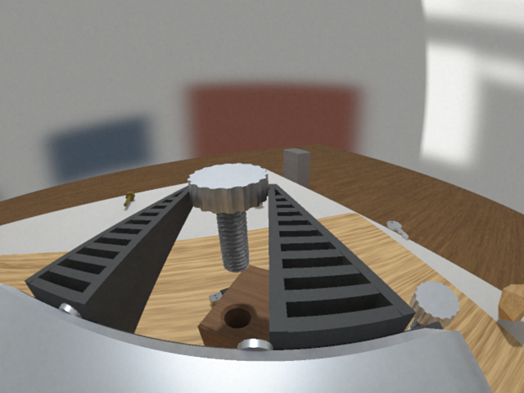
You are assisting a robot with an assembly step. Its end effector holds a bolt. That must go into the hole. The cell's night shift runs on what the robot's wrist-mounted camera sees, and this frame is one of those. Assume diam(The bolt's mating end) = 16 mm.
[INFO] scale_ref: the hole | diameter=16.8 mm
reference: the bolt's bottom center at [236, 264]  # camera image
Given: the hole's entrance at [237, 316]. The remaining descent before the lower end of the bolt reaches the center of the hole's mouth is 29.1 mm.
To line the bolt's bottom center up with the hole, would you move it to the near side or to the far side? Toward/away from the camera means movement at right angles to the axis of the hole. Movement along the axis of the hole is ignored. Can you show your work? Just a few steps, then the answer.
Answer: Bottom at [236, 264], hole at [237, 316]
Gap along the axis ≈ 29.1 mm
Pushed straight in, it lands at [239, 297]
Its miss has a component of 18.6 px to the far side
Scale that way ≈ 1.17 px/mm
Offset = 18.6 / 1.17 = 15.9 mm
So: near side
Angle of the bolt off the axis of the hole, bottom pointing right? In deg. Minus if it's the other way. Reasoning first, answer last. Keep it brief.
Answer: Bottom at [236, 264]
50 mm back along its center line: [228, 183]
If it were straight, that would be at [230, 183]
The difference has a component of 2.4 px left
At about 2.06 px/mm, that's 2.4 / 2.06 = 1.2 mm
Its tail end leans asin(1.2 / 50) = 1° that way, so its bottom points right
So: +1
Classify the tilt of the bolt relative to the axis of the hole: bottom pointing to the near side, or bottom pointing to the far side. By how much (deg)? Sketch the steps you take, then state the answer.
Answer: If it were straight, the bolt would be seen about 50° from end-on
It's seen about 50° from end-on
Its tail end leans 50 - 50 = 0°
So: 0 deg
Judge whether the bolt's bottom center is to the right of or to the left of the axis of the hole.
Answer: right
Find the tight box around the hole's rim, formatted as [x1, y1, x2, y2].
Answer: [223, 306, 251, 326]
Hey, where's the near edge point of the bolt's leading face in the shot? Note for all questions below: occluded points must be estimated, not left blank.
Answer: [237, 272]
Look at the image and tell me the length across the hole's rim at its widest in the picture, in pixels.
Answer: 27 px
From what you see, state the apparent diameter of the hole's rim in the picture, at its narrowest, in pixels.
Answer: 21 px
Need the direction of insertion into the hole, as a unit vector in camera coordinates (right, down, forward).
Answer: [0.00, 0.92, 0.39]
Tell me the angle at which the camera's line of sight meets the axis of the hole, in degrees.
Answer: 38 deg
